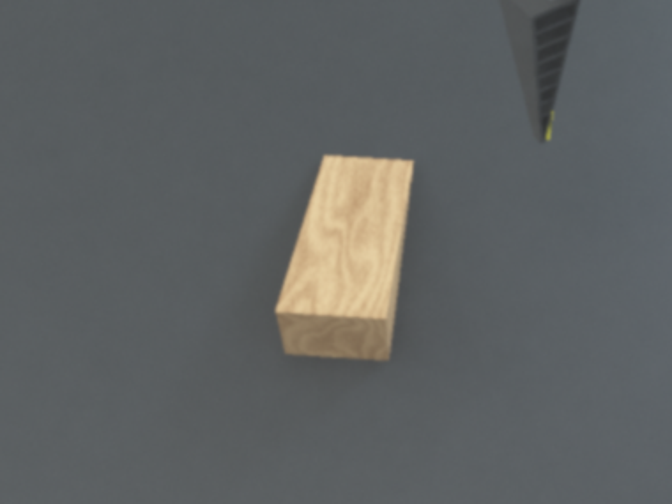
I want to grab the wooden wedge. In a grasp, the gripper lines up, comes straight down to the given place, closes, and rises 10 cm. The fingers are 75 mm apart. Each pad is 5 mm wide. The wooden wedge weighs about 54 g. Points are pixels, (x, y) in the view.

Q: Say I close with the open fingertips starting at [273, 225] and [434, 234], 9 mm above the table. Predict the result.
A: It's held firmly, and lifts cleanly.
